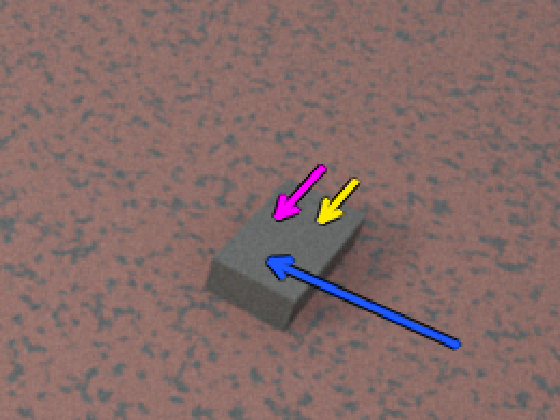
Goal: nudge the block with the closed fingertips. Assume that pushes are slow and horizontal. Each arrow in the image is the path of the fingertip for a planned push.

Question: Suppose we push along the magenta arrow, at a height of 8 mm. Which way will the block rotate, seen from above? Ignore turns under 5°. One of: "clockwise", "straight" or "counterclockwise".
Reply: counterclockwise
